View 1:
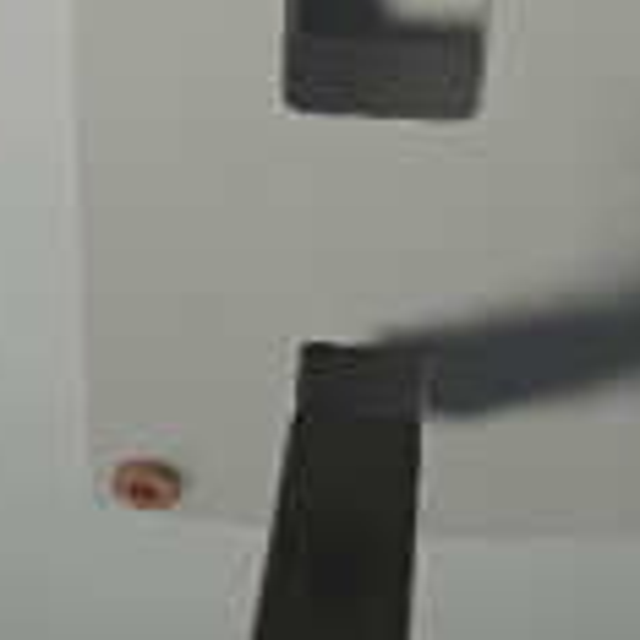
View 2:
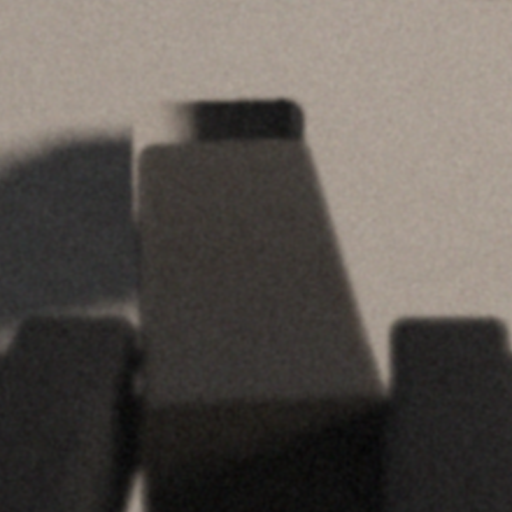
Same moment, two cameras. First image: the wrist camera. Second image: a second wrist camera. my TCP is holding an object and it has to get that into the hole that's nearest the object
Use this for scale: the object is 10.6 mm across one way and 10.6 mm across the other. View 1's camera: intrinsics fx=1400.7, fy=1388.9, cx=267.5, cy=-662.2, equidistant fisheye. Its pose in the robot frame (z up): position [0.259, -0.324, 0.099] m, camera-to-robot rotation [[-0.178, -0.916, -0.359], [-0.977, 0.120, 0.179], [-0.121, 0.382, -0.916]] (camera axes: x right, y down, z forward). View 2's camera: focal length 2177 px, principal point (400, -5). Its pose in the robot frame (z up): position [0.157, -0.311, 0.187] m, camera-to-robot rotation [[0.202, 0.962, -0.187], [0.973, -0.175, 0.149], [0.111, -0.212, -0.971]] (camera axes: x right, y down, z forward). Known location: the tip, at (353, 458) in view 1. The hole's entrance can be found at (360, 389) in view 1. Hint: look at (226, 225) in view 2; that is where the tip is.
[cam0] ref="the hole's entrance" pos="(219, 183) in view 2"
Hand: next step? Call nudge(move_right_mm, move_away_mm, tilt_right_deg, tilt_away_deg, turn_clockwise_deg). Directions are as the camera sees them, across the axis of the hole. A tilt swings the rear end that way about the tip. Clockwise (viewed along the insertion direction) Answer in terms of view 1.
nudge(0.0, 0.0, 0, 0, 0)
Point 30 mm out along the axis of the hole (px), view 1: (331, 638)
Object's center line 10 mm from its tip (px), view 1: (343, 540)
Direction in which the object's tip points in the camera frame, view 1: [0.12, 0.01, 0.99]
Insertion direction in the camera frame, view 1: [0.12, 0.01, 0.99]
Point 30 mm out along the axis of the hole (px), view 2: (243, 342)
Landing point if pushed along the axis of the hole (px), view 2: (220, 183)
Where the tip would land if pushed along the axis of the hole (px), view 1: (360, 389)
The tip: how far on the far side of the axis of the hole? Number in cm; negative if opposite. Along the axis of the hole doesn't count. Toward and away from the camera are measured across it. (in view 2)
0.00
